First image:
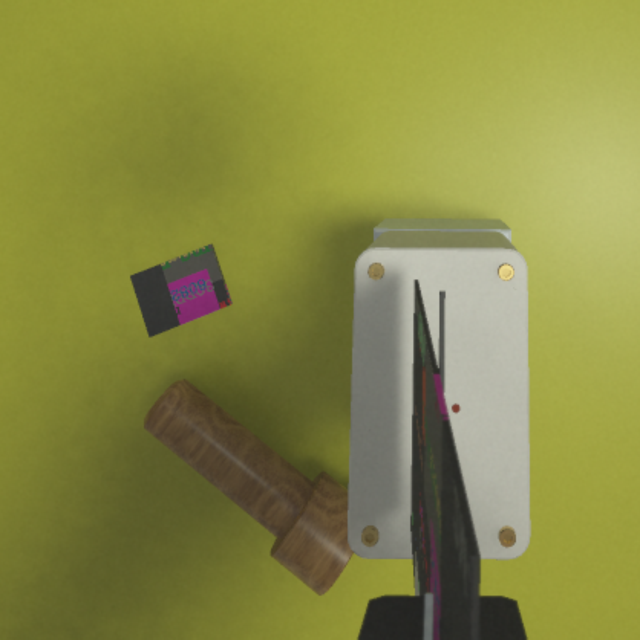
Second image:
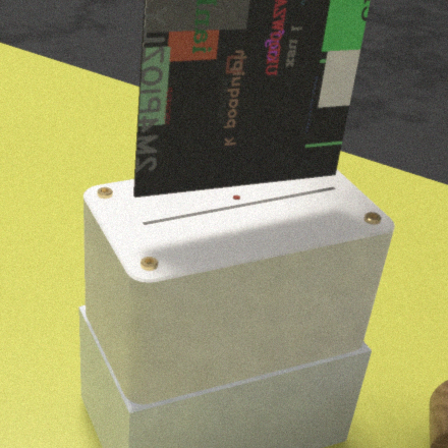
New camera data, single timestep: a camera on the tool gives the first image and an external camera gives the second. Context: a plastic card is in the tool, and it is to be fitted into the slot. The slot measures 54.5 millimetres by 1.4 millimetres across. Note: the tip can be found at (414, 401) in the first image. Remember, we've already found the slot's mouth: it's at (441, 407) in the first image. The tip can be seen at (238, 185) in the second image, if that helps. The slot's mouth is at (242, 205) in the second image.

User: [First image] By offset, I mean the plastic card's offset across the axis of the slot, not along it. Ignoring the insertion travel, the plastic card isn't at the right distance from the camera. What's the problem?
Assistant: It's too close to the camera.
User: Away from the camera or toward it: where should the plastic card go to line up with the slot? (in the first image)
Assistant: Away from it
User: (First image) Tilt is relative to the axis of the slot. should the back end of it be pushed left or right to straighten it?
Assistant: left
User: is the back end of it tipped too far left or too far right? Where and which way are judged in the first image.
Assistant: right
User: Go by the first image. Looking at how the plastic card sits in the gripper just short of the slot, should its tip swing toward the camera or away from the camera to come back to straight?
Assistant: Its tip should swing 3.6° away from the camera.
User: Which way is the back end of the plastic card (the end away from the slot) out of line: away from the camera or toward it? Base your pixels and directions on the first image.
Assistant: Away from the camera
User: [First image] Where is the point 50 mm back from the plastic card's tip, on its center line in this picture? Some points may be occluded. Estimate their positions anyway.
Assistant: (433, 570)
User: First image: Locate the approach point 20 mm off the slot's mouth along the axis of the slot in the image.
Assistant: (440, 447)
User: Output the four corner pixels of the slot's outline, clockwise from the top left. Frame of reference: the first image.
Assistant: (439, 294), (445, 294), (443, 527), (437, 527)
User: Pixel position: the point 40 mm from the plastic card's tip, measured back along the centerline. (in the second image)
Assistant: (260, 15)
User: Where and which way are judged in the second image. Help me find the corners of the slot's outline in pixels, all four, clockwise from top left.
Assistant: (145, 221), (330, 187), (333, 189), (147, 224)
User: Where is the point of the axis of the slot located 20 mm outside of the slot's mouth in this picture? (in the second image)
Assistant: (251, 135)
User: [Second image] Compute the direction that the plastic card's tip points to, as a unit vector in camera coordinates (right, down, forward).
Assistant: [-0.05, 0.86, 0.51]
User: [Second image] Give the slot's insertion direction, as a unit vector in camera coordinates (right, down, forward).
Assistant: [-0.02, 0.79, 0.61]
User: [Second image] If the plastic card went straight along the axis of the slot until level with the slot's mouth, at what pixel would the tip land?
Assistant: (234, 221)
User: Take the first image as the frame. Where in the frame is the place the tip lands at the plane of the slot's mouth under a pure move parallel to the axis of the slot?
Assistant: (416, 384)
